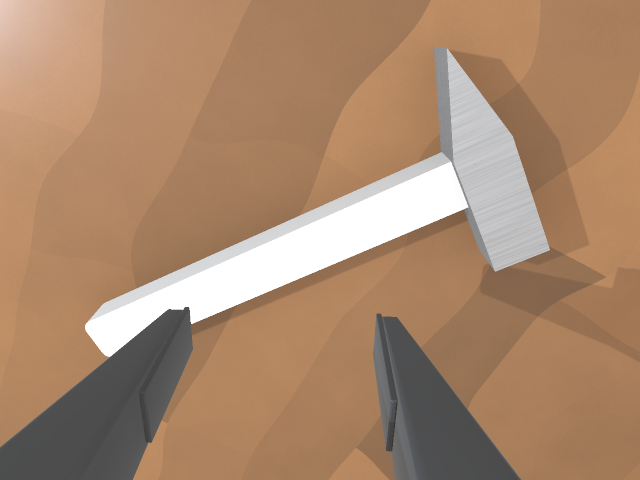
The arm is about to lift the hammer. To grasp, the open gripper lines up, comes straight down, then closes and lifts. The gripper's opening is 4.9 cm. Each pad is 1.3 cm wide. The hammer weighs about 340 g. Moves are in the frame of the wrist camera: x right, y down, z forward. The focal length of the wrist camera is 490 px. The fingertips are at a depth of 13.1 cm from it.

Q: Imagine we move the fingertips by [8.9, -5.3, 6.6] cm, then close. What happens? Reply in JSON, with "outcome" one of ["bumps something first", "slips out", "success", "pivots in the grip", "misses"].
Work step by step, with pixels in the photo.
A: Open fingertips: [456, 166] and [578, 170]
Their height above the table: 1.4 cm
Way in: a finger hits the hammer at [463, 155].
Answer: {"outcome": "bumps something first"}

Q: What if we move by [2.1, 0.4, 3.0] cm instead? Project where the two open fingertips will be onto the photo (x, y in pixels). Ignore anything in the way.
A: [278, 323] and [427, 328]
